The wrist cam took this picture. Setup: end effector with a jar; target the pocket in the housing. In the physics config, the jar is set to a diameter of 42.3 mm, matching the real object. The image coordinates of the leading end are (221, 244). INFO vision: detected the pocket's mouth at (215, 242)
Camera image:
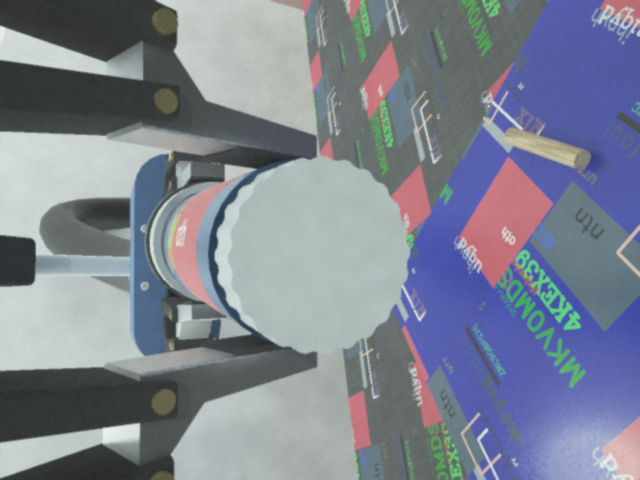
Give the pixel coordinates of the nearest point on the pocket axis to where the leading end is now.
(227, 243)
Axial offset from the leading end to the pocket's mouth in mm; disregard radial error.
Can't tell exactly from nearly end-on: about 13 to 36 mm. A look from the side would settle it.
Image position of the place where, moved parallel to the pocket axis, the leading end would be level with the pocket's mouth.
(210, 242)
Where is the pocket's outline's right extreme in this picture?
(266, 241)
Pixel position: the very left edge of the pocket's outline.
(160, 242)
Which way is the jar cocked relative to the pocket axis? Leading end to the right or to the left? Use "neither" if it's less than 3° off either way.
neither
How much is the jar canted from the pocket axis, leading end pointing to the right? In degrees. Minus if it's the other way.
0
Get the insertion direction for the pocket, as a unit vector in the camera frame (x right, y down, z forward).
[-0.38, -0.01, 0.92]
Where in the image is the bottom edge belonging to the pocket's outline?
(215, 295)
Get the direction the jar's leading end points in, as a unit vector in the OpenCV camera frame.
[-0.38, -0.01, 0.92]
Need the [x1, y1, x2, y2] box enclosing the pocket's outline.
[161, 189, 266, 295]
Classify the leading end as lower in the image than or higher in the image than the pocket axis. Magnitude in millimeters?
0.2 mm lower
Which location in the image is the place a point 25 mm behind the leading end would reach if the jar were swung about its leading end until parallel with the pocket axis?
(237, 245)
